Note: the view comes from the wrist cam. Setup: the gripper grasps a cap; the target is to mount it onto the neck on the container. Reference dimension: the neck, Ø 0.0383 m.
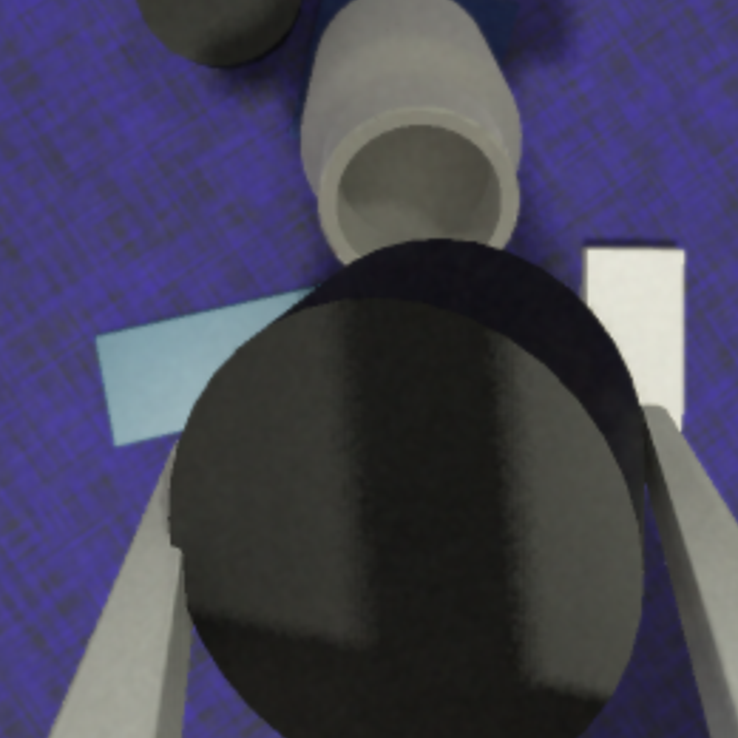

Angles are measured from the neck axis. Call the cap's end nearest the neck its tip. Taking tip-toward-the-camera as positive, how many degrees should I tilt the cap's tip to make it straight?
15 degrees
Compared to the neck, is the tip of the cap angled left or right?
Right.
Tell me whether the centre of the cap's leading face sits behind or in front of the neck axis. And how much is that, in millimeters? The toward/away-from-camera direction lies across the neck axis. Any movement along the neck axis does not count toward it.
In front, 3.4 mm
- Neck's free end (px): [419, 203]
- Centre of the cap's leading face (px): [449, 427]
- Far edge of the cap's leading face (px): [461, 618]
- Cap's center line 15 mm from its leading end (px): [418, 488]
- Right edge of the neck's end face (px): [515, 191]
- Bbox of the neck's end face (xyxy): [322, 111, 515, 291]
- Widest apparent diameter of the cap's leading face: 396 px
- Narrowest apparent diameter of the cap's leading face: 354 px
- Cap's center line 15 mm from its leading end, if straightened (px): [461, 523]
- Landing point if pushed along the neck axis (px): [418, 186]
